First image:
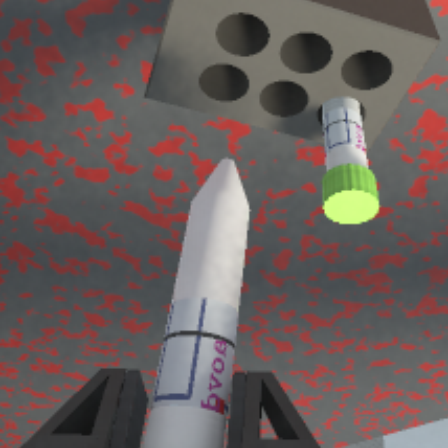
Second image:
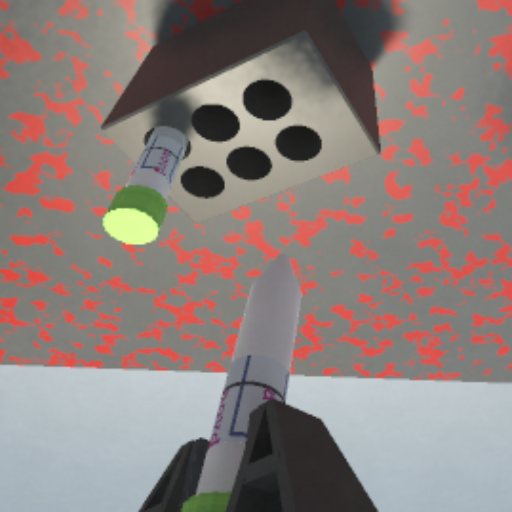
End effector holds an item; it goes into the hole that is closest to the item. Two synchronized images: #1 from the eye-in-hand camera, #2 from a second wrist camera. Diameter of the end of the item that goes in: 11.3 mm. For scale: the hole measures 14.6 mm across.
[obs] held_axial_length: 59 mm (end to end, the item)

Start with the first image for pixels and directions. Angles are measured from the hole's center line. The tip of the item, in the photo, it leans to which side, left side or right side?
right
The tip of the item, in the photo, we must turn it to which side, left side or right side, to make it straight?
left
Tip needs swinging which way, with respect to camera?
Away from the camera.
